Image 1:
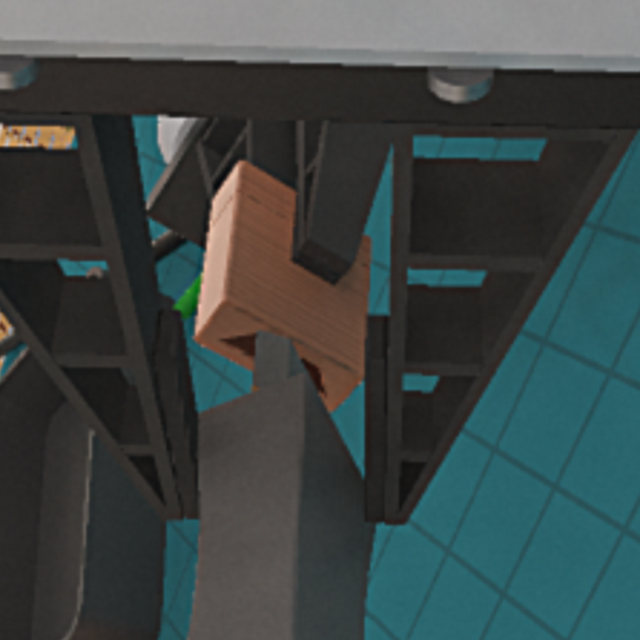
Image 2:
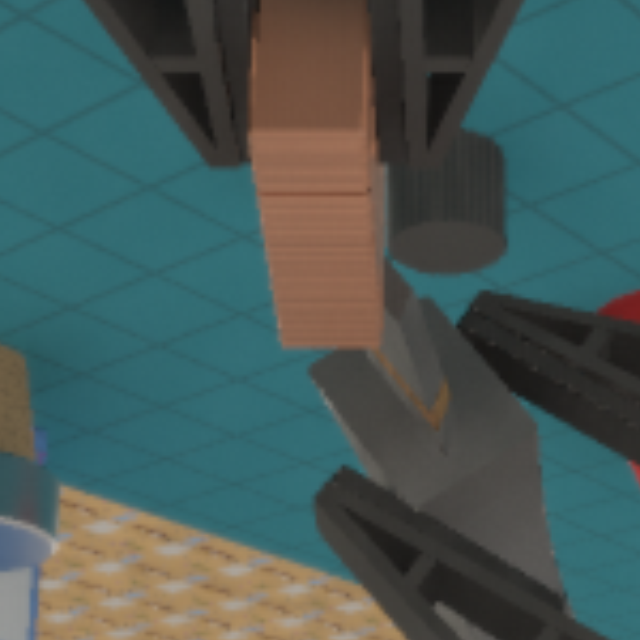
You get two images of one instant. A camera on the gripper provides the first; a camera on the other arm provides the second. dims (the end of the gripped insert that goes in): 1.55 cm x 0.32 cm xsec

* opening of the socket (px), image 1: (280, 360)
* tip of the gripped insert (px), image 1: (295, 372)
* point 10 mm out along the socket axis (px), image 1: (275, 416)
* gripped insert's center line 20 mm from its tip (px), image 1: (290, 464)
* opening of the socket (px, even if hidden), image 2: (335, 244)
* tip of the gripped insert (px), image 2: (372, 266)
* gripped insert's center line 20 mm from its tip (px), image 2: (419, 396)
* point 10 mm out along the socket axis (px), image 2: (342, 309)
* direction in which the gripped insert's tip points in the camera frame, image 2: [-0.19, -0.52, -0.83]
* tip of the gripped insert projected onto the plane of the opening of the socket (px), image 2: (370, 238)
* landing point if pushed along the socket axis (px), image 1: (296, 349)
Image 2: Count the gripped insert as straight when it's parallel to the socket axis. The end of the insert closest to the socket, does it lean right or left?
It leans left.
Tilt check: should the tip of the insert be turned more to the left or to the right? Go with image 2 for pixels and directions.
right
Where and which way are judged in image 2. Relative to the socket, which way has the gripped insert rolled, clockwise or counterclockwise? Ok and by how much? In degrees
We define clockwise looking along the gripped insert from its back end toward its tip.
32.2° clockwise
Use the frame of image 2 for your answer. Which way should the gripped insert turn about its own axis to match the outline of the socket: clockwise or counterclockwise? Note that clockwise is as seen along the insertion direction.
counterclockwise
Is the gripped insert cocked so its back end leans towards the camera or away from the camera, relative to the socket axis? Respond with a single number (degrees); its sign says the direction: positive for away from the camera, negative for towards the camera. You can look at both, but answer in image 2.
-5.8
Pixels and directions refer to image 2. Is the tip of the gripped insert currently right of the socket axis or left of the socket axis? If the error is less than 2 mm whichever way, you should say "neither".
right
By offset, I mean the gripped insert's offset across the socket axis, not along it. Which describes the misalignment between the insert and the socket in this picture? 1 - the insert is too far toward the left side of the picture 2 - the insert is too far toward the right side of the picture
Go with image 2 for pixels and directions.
2
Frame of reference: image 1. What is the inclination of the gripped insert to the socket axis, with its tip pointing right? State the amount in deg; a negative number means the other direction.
-1.0
